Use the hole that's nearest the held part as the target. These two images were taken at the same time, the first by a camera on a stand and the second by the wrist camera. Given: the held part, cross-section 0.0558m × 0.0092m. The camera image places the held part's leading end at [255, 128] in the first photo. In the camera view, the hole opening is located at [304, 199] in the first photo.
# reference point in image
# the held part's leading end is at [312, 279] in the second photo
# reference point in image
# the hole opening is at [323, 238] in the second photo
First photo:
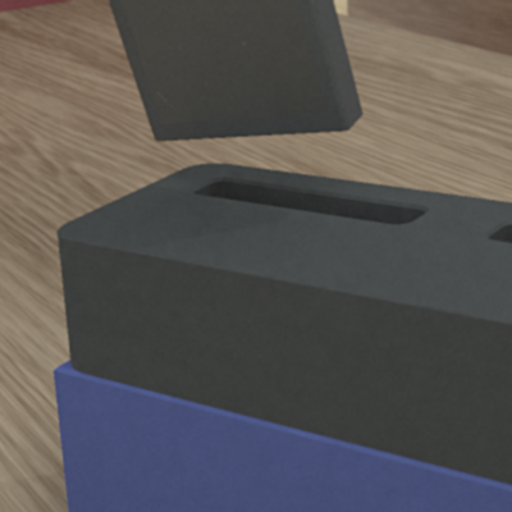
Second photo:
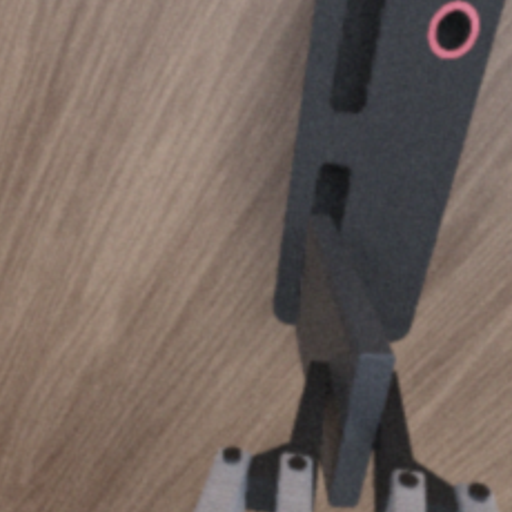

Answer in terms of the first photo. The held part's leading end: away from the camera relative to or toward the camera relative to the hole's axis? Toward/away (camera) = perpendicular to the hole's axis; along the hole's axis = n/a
away

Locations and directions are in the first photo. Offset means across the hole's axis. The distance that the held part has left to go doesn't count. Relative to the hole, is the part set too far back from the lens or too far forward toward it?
Too far back from the lens, 8.9 mm.

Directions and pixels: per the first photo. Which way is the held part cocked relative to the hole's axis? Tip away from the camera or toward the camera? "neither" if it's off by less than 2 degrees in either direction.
away

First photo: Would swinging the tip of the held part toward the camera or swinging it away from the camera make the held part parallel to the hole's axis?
toward

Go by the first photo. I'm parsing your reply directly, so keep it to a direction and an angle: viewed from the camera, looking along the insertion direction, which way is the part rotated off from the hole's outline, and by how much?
counterclockwise 3°

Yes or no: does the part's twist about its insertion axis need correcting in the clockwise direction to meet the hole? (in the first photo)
Yes

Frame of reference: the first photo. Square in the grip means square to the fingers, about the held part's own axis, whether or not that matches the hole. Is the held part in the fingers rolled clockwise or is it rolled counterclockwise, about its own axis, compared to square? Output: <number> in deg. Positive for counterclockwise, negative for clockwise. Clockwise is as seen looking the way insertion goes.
-1

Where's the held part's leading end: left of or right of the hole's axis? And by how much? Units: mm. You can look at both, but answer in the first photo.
left, 11.2 mm

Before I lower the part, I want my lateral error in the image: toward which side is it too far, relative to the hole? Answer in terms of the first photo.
The left.

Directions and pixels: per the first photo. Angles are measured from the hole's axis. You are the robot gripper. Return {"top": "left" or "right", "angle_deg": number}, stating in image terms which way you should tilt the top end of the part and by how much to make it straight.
{"top": "right", "angle_deg": 13}

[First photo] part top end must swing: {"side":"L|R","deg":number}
{"side":"R","deg":13}
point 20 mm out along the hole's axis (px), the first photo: [302, 118]
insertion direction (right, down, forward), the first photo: [0.08, 0.92, 0.38]
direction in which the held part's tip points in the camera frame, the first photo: [0.31, 0.84, 0.45]
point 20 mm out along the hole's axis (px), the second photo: [320, 249]
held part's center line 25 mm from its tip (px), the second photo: [320, 307]
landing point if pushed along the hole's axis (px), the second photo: [314, 269]
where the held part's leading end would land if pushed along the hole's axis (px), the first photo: [258, 190]
